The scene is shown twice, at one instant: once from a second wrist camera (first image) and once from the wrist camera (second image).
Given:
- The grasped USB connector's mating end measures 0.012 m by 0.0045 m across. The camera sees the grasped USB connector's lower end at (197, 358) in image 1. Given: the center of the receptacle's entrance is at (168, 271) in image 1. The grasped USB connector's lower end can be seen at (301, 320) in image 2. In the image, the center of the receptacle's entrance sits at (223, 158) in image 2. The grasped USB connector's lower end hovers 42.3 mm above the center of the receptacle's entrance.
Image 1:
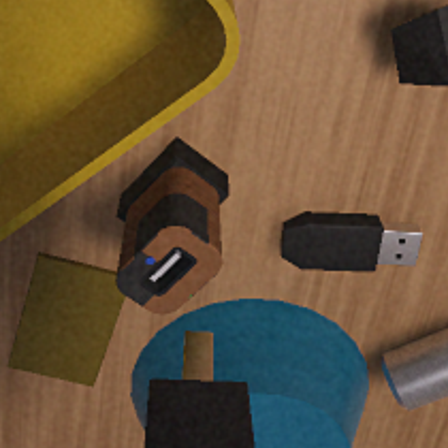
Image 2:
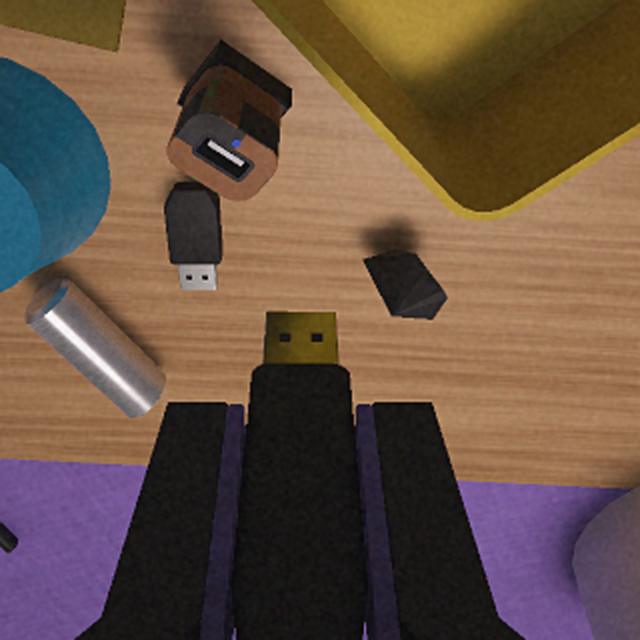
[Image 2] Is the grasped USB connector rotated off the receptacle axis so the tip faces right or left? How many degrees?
0 degrees
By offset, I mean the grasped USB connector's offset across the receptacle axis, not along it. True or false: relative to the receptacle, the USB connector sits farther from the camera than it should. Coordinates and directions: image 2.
True
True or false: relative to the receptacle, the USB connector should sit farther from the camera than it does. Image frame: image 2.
False
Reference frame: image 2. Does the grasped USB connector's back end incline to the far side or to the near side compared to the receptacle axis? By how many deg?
1 degree to the near side
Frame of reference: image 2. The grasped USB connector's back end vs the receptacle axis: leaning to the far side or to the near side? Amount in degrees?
1 degree to the near side
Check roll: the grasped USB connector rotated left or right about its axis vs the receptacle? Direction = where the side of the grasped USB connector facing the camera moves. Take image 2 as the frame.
left
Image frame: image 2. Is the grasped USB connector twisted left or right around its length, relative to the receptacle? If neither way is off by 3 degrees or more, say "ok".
left
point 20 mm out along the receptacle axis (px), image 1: (164, 337)
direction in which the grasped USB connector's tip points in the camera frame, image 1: [0.03, -0.40, 0.91]
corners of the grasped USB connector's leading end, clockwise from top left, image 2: (266, 310), (336, 310), (335, 330), (266, 330)
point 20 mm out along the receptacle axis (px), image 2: (211, 211)
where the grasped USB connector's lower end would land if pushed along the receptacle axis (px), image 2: (300, 179)
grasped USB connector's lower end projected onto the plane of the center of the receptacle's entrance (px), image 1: (196, 207)
